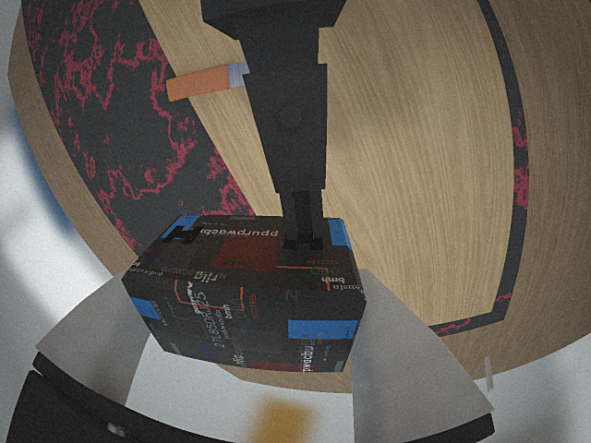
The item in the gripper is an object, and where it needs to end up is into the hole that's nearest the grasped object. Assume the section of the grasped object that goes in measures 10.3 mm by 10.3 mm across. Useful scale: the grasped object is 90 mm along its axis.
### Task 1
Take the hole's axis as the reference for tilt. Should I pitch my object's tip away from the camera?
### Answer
No.
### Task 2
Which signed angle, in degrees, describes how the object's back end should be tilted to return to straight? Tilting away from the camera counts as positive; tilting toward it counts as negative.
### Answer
+6°
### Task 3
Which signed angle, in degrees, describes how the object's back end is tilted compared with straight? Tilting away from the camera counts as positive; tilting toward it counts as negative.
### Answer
-6°
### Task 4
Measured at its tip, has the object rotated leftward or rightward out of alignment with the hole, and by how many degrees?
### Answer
Rightward, 7°
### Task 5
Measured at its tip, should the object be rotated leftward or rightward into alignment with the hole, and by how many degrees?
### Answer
Leftward, 7°
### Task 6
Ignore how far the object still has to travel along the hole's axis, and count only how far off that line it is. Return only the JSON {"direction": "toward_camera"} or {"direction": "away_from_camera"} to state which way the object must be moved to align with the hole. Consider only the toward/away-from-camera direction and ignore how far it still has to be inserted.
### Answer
{"direction": "toward_camera"}
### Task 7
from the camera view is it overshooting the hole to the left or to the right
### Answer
to the right
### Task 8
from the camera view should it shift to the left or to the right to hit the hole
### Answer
to the left
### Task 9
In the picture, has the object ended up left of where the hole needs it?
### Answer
No
